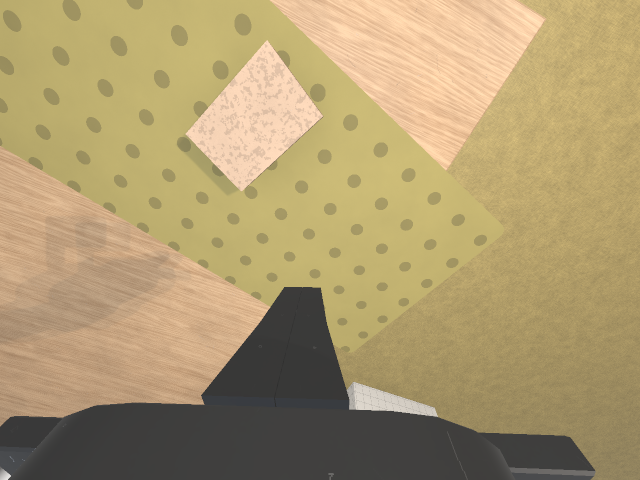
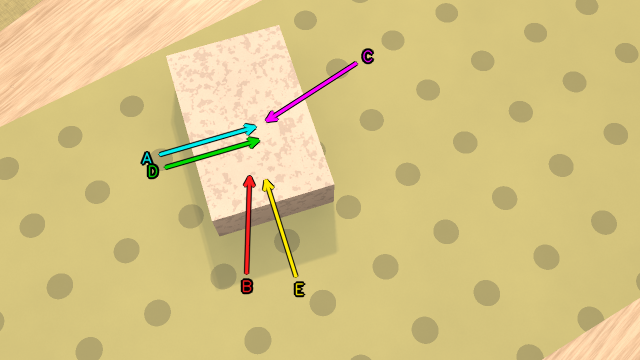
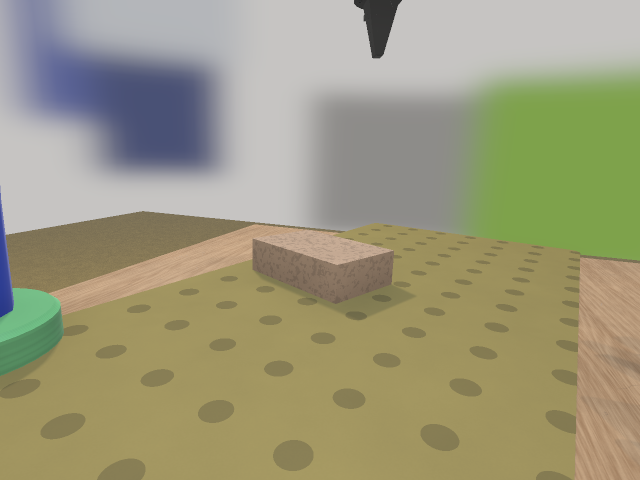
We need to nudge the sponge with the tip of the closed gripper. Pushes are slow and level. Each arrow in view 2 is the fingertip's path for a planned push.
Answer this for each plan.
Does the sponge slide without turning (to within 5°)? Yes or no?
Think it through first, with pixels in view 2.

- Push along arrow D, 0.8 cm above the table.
Center of mass: (249, 128)
Path: (166, 167) to (257, 140)
Looking along the push, its line passes 0.6 cm right of the center of mass.
Pushing on the right turns it counterclockwise.
Answer: No
